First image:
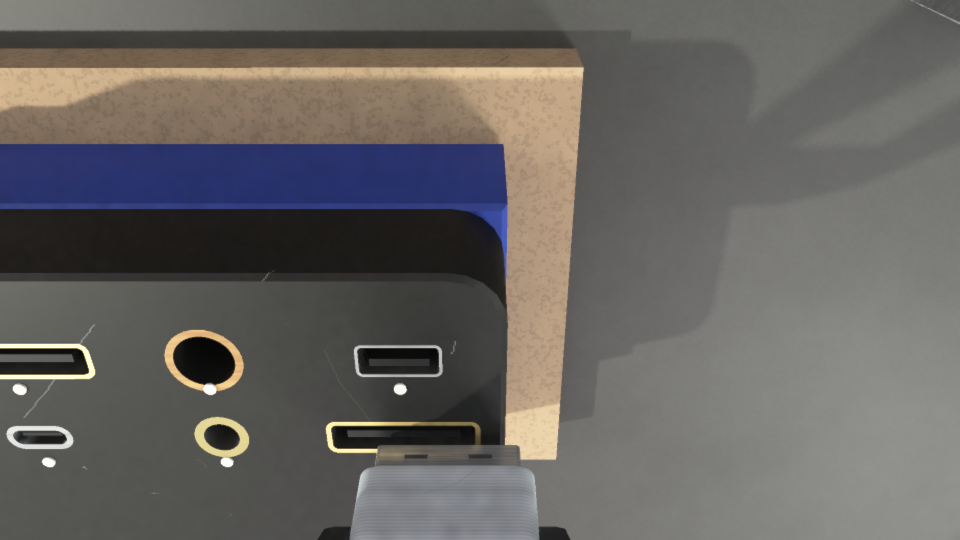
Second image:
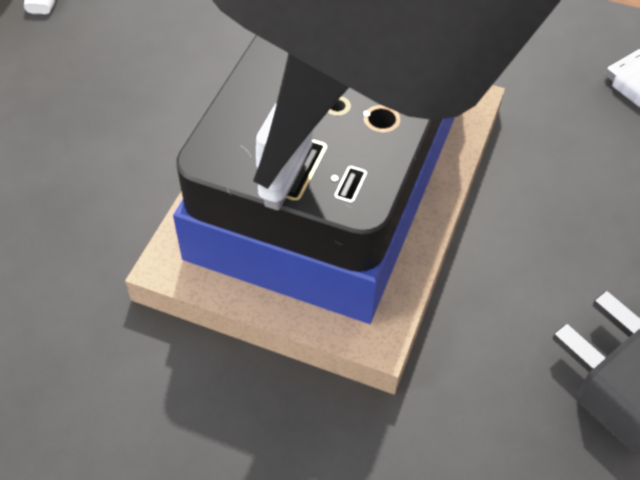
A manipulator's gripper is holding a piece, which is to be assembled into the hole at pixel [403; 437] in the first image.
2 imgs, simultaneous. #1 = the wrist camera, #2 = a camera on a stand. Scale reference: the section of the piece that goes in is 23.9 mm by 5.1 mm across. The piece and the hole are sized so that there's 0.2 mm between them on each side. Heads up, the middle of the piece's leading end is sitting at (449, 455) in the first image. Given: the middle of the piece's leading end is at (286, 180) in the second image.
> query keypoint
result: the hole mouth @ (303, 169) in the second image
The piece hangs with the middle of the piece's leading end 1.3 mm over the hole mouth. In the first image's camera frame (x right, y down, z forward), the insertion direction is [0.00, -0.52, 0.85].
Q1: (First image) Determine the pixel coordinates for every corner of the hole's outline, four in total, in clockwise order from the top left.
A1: (330, 425), (475, 425), (475, 448), (333, 448)
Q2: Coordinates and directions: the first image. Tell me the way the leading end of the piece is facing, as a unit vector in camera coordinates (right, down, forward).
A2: [0.00, -0.52, 0.86]
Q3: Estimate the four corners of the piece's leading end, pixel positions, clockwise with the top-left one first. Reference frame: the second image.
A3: (293, 152), (307, 156), (278, 211), (263, 206)
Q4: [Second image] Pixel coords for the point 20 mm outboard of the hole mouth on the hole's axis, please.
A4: (303, 126)
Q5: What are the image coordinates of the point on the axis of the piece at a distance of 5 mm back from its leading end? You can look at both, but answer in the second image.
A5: (286, 170)
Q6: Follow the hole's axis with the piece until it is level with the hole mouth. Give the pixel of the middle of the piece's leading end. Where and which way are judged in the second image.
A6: (286, 183)
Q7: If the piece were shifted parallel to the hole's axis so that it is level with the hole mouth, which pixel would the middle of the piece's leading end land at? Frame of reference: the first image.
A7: (449, 449)
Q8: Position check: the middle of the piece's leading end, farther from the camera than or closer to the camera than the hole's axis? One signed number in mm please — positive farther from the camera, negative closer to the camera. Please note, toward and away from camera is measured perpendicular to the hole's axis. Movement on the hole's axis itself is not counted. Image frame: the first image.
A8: 2.1
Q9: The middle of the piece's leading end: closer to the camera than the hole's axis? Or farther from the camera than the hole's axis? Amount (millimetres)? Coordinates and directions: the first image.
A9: farther, 2.1 mm
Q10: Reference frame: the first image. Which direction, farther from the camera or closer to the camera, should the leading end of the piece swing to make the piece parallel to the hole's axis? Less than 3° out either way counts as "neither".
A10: neither
